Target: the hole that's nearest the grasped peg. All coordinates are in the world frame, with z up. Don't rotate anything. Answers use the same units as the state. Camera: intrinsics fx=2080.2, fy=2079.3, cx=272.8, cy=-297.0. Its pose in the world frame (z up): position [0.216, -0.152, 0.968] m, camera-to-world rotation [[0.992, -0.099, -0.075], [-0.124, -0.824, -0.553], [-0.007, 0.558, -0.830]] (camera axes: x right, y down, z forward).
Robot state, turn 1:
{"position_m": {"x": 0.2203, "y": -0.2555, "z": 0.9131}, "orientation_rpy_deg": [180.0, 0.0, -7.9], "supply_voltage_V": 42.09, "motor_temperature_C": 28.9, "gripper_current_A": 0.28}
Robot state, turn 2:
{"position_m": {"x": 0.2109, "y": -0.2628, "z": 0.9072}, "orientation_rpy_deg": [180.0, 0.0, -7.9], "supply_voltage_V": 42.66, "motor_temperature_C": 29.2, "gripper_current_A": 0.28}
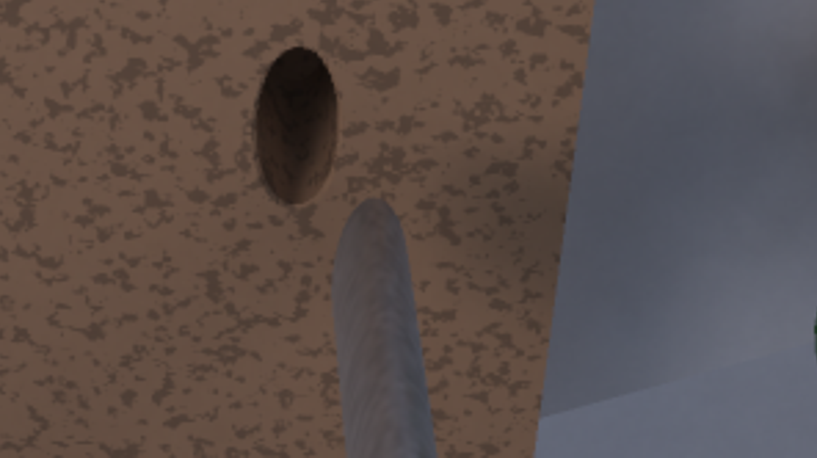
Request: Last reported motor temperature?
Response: 29.2 C

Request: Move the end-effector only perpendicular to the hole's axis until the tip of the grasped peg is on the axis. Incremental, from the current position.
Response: {"x": -0.0043, "y": 0.0069, "z": 0.0000}
